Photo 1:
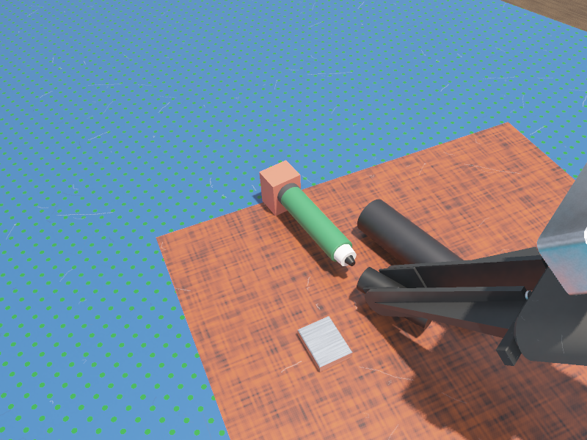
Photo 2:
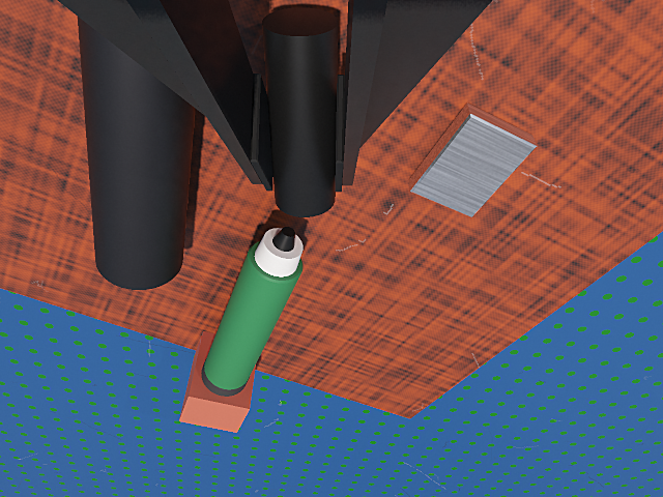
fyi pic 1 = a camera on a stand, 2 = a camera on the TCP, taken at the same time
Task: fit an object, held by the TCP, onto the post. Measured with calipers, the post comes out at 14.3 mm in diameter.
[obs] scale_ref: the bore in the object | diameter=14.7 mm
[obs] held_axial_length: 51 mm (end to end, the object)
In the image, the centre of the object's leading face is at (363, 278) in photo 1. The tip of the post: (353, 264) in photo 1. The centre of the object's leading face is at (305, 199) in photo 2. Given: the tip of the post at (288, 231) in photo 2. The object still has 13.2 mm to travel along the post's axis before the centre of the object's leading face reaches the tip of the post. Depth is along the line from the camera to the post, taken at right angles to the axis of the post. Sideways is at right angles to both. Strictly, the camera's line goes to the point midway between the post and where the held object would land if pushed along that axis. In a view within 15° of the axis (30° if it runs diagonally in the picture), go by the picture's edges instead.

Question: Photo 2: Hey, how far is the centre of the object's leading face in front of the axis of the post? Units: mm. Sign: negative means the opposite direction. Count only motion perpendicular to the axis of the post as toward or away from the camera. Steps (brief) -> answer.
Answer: Photo 2: leading end at (305, 199), post at (288, 231)
Photo 1: leading end at (363, 278), post at (353, 264)
Let g be the gap along the axis, d the offset away from photo 2's camera, and s the offset to the right in photo 2
s ≈ 0.6 mm
In photo 2 it looks 10.6 mm out along the axis: 0.74 g + 0.67 d = 10.6
In photo 1 it looks -1.2 mm across the axis (right is positive): -0.63 d - 0.78 s = -1.2
Solving: g = 13.3 mm, d = 1.2 mm
Final answer: -1.2
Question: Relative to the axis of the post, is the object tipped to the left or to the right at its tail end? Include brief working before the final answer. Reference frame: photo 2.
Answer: Leading end at (305, 199)
50 mm back along its center line: (300, 27)
If it were straight, that would be at (374, 45)
The difference has a component of 74.9 px to the left
At about 4.34 px/mm, that's 74.9 / 4.34 = 17.3 mm
Its tail end leans asin(17.3 / 50) = 20° that way, so its leading end points to the right
Final answer: Left
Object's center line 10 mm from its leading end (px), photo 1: (376, 285)
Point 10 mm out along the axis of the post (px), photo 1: (361, 273)
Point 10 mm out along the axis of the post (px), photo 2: (298, 208)
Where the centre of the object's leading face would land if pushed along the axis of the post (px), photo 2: (291, 230)
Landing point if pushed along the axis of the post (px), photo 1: (352, 265)
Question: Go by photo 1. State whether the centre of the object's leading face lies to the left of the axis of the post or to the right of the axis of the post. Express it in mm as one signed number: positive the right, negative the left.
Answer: -1.2
